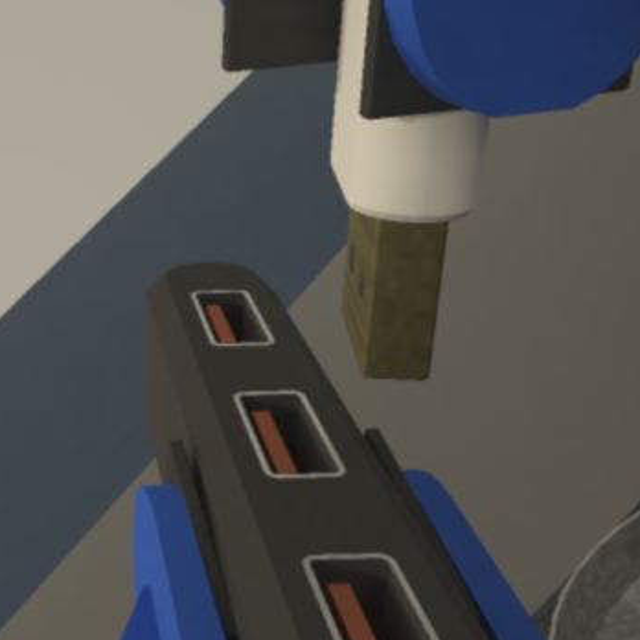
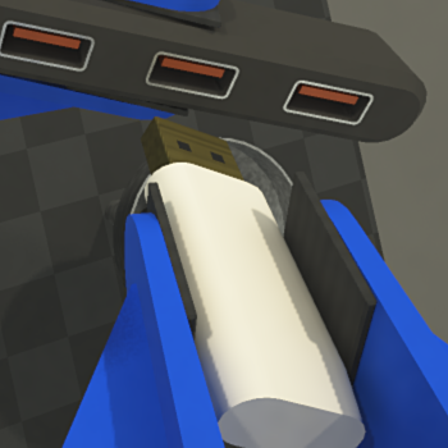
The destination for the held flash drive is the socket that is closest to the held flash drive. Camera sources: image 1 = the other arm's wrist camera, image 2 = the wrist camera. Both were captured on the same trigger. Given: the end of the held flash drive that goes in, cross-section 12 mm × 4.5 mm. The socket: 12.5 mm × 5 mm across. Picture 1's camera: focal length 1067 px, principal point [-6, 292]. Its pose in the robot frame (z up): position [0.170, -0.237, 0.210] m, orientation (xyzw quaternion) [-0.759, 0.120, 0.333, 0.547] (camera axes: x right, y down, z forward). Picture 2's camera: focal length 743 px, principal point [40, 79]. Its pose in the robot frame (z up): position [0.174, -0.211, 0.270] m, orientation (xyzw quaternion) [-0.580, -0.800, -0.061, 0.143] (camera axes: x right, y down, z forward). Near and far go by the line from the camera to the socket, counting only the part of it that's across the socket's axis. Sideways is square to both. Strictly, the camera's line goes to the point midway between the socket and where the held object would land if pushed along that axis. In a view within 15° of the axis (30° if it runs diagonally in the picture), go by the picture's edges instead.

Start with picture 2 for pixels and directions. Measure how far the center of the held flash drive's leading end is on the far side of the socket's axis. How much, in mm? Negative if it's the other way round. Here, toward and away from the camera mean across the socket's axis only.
+4
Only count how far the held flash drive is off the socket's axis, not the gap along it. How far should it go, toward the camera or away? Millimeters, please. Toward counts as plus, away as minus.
+4 mm
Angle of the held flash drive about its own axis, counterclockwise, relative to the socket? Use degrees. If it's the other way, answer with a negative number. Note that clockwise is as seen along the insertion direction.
-9
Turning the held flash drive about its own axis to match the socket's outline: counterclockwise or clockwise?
Counterclockwise
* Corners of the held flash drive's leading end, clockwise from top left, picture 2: [154, 114], [226, 139], [210, 162], [139, 138]
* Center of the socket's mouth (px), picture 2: [192, 75]
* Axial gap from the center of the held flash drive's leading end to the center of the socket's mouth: 8 mm
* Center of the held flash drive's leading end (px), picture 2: [183, 139]
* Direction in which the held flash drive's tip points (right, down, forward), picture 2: [-0.06, -0.53, 0.85]
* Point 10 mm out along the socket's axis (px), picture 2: [209, 114]
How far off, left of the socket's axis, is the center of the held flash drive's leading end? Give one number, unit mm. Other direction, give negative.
+5
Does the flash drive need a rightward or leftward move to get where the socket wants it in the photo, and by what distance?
Rightward, 5 mm
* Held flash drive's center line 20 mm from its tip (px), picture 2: [220, 238]
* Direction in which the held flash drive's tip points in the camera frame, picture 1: [0.04, 0.93, 0.37]
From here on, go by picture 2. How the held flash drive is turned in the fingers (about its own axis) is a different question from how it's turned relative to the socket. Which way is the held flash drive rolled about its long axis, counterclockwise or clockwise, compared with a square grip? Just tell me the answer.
Clockwise
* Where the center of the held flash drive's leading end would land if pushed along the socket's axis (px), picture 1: [372, 434]
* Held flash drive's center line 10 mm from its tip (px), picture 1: [395, 214]
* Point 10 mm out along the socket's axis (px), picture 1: [294, 312]
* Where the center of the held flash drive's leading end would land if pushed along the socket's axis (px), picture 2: [172, 109]
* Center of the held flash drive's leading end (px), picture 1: [381, 344]
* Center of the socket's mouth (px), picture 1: [285, 431]
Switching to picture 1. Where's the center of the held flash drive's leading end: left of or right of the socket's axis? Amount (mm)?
6 mm right
